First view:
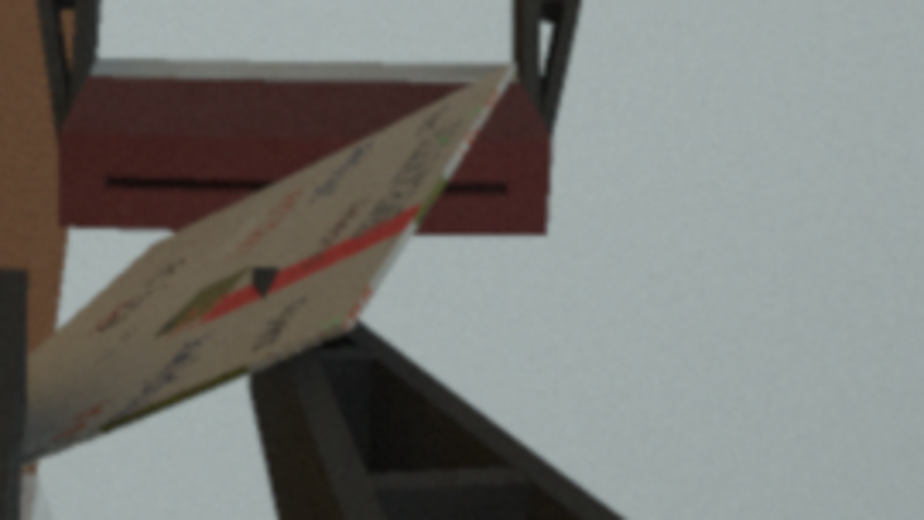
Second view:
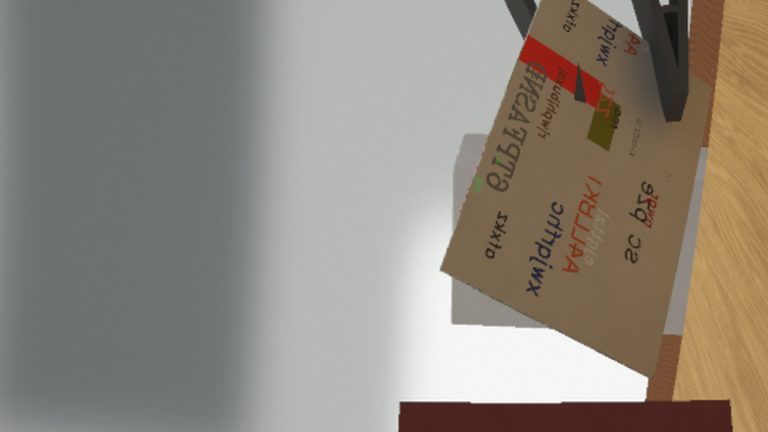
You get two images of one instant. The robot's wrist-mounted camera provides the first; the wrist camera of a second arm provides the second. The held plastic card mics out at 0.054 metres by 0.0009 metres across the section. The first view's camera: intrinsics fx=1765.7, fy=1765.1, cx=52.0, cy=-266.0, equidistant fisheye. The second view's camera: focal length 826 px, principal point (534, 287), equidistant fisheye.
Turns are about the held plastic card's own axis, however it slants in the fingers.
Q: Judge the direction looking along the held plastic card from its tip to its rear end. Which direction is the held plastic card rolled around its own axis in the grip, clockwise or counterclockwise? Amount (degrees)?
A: clockwise, 32°
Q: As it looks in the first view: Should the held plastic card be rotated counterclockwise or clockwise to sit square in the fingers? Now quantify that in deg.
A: clockwise, 32°
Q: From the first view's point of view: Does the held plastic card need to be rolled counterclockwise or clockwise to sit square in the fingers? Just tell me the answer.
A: clockwise
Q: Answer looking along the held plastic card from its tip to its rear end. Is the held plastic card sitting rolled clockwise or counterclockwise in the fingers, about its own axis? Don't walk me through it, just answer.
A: clockwise
